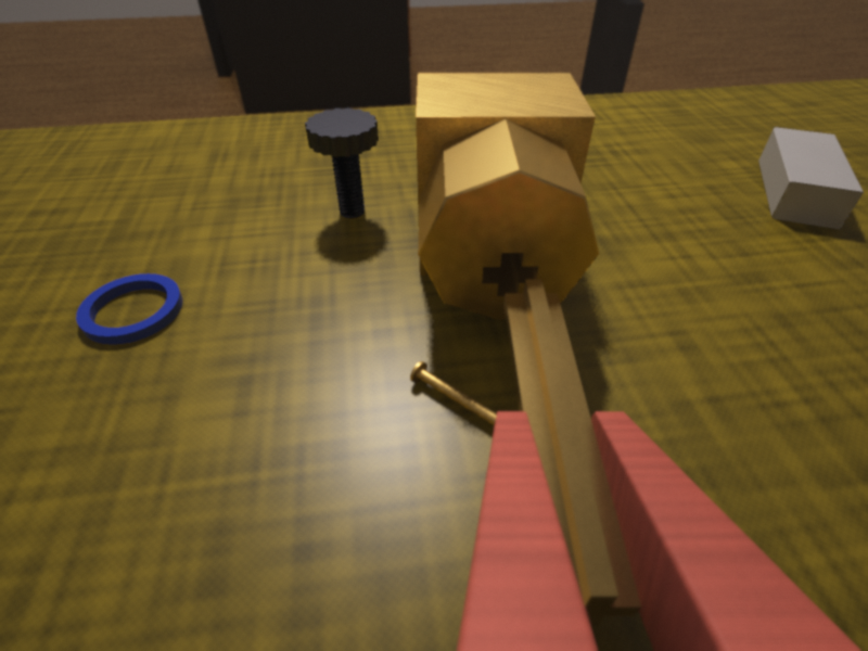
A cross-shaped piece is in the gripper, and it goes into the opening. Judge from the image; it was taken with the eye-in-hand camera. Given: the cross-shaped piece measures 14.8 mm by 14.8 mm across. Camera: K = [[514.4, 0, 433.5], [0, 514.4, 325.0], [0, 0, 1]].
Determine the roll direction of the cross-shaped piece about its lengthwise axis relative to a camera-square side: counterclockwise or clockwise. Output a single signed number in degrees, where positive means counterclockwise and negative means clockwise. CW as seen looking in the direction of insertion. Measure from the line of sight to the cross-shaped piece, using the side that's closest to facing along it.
-16
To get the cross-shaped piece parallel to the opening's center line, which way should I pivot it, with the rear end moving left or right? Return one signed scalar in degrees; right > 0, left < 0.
0
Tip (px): (530, 299)
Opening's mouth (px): (509, 275)
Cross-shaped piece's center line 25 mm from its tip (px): (543, 364)
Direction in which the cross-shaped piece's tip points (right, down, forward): [0.00, -0.69, 0.72]
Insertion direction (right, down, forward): [-0.01, -0.69, 0.72]
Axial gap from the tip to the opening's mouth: 0.0134 m
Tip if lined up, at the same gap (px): (515, 303)
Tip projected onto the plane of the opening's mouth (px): (524, 270)
